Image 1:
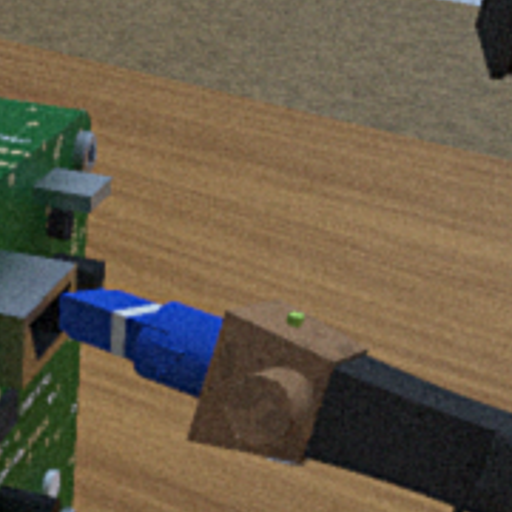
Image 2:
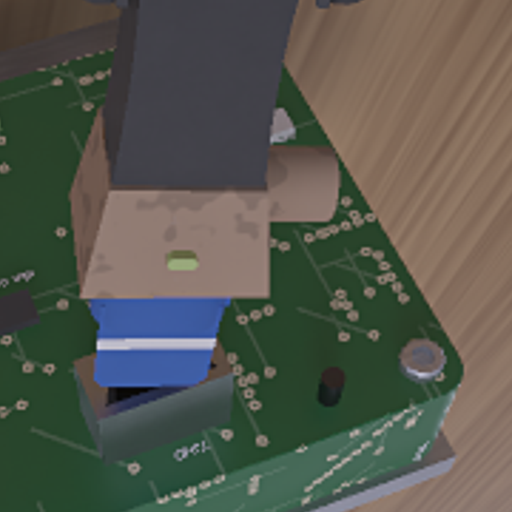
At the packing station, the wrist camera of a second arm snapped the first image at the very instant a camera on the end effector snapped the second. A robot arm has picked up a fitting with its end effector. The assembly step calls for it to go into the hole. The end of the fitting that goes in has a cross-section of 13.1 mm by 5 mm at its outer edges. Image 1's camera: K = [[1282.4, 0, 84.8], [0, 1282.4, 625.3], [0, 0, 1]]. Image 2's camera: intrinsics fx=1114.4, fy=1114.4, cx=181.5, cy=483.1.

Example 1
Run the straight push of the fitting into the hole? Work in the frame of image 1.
Not yet. Tilt the fitting's tail end 9 degrees toward the top of the picture and 7 degrees to the far side, pivoting on its leading end. Twist it 16 degrees counterclockwise, as seen from its tail end. Move the fitting 2.4 mm toward the bottom of the picture and 0.6 mm to the near side. Then push it straight in.
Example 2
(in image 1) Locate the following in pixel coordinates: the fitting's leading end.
[75, 308]
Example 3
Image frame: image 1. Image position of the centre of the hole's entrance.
[50, 325]
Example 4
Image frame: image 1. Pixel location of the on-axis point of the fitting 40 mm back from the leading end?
[395, 426]
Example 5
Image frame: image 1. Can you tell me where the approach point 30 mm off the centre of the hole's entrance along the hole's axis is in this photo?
[300, 372]
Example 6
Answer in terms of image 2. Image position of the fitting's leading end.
[146, 372]
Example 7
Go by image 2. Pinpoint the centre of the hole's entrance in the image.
[153, 366]
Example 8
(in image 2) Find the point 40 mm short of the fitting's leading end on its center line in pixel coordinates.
[192, 85]
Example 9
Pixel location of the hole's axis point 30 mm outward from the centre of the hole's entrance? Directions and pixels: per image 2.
[146, 204]
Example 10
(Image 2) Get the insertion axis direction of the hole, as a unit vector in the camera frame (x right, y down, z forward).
[0.00, 0.43, 0.90]
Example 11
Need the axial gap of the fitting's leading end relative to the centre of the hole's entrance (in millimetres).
2.6 mm
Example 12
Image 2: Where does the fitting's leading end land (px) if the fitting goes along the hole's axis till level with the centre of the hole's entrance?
[147, 383]
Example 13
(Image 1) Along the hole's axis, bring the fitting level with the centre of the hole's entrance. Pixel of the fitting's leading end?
[55, 305]
